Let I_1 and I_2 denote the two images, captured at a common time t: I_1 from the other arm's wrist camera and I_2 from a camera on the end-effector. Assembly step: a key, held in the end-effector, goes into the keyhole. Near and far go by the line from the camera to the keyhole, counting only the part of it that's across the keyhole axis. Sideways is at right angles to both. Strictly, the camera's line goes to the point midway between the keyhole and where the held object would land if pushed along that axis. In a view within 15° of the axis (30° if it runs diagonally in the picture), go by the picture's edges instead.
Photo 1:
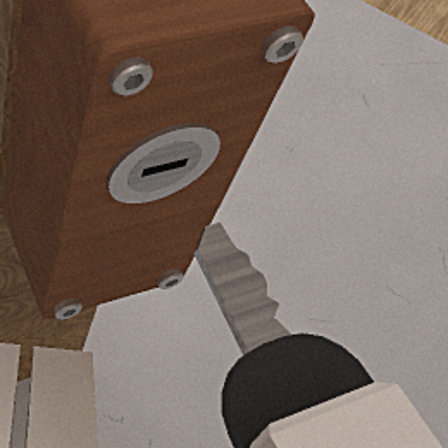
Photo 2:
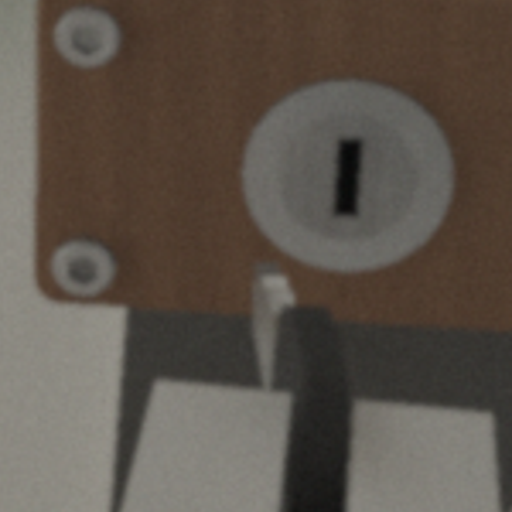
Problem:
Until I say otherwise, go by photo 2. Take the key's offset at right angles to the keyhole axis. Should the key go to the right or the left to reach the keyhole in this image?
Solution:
The right

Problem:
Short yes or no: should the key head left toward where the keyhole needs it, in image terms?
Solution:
No

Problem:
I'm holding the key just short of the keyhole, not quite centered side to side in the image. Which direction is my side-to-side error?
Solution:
Leftward.

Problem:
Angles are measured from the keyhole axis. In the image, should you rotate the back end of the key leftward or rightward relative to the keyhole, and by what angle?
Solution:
Leftward, 8.5°

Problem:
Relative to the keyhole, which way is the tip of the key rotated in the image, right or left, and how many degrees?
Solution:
Left, 8.5 degrees

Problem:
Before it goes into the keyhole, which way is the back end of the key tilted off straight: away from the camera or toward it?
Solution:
The back end is tilted 1.6° toward the camera.

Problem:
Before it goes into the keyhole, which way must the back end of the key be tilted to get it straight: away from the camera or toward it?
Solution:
The back end must be tilted 1.6° away from the camera.

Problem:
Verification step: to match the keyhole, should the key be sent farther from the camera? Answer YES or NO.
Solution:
NO
